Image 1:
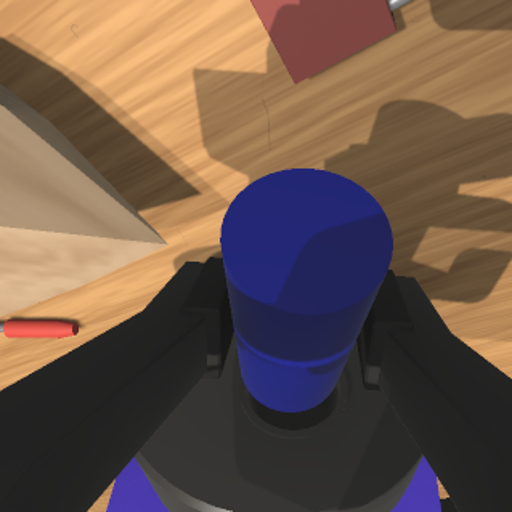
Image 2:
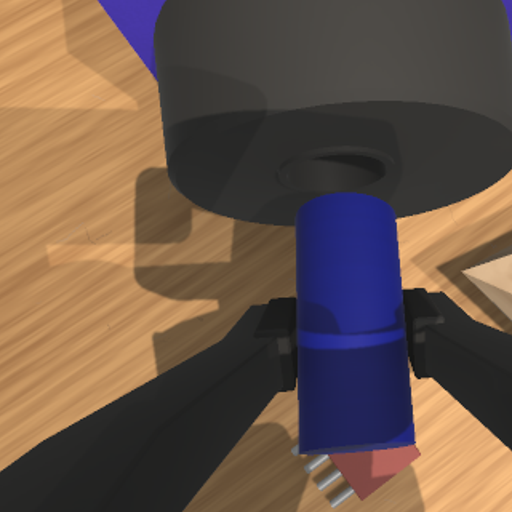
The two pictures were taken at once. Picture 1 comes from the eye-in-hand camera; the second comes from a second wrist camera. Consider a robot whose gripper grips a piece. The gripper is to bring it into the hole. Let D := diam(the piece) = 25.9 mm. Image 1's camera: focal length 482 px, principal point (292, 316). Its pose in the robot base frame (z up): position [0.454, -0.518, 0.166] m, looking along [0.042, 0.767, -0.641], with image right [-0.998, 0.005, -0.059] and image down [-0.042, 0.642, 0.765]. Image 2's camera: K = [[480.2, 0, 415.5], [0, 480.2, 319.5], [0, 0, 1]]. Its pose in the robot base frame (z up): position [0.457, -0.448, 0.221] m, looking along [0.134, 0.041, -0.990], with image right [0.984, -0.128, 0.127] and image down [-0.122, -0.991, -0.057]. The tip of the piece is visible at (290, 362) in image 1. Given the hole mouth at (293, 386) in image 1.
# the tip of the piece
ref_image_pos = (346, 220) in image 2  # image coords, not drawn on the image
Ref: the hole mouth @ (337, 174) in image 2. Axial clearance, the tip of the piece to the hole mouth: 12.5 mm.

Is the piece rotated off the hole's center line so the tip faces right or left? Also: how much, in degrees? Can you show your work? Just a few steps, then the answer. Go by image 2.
Tip at (346, 220)
50 mm back along its center line: (356, 414)
If it were straight, that would be at (370, 412)
The difference has a component of 13.4 px left
At about 4.17 px/mm, that's 13.4 / 4.17 = 3.2 mm
Its tail end leans asin(3.2 / 50) = 4° that way, so its tip points right
So: 4 degrees right

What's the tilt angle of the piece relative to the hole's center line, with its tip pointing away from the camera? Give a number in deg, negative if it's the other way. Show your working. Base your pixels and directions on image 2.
If it were straight, the piece would be seen about 75° from end-on
It's seen about 60° from end-on
Its tail end leans 75 - 60 = 15° closer to the camera, so its tip points farther from the camera
So: 15
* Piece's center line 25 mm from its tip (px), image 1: (295, 323)
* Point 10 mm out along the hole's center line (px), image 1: (293, 366)
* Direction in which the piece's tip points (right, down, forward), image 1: [-0.05, 0.42, 0.91]
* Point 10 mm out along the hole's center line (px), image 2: (342, 212)
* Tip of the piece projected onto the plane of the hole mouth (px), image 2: (340, 173)
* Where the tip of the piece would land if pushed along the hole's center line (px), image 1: (290, 388)

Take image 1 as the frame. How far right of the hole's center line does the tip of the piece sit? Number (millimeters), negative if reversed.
-0.8

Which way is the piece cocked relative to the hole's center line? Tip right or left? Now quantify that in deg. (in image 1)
3 degrees left
